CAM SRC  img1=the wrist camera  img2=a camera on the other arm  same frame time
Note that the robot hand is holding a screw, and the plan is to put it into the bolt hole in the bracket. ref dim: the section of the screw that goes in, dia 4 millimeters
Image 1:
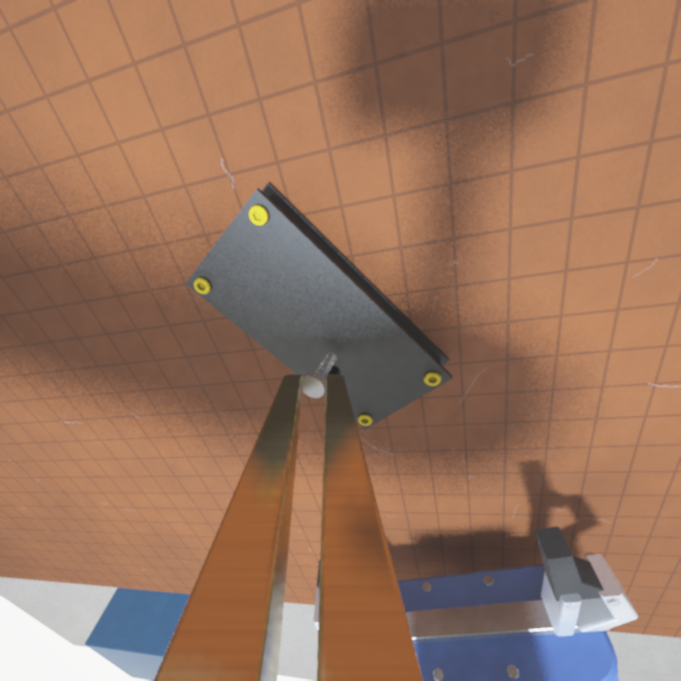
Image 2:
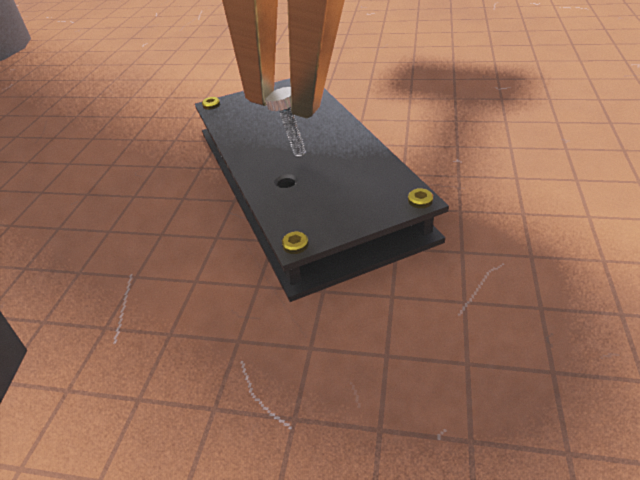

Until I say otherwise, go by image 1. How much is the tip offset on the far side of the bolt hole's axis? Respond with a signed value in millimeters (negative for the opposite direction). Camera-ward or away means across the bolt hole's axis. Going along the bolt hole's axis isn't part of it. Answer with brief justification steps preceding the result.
Image 1: tip at (332, 357), bolt hole at (332, 371)
Image 2: tip at (300, 153), bolt hole at (285, 181)
Let g be the gap along the axis, d the offset away from image 1's camera, and s the offset to the right in image 1
s ≈ -1.7 mm
In image 1 it looks -5.5 mm out along the axis: 0.64 g + 0.77 d + 0.01 s = -5.5
In image 2 it looks 7.7 mm out along the axis: 0.82 g - 0.42 d - 0.4 s = 7.7
Solving: g = 3.4 mm, d = -10.0 mm
So: -10.0

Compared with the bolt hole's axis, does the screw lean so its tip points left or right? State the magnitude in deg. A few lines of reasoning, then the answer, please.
Tip at (332, 357)
10 mm back along its center line: (322, 371)
If it were straight, that would be at (327, 372)
The difference has a component of 5.5 px left
At about 2.71 px/mm, that's 5.5 / 2.71 = 2.0 mm
Its rear end leans asin(2.0 / 10) = 12° that way, so its tip points right
So: 12° right

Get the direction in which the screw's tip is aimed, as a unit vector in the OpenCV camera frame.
[0.36, -0.50, 0.79]

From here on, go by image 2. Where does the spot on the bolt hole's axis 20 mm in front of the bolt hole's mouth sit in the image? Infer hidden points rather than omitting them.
(276, 121)

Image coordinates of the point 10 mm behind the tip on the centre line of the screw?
(290, 124)

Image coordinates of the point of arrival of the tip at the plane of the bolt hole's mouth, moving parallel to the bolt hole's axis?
(301, 162)

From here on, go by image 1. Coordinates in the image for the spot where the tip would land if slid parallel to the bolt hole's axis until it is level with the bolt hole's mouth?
(333, 351)
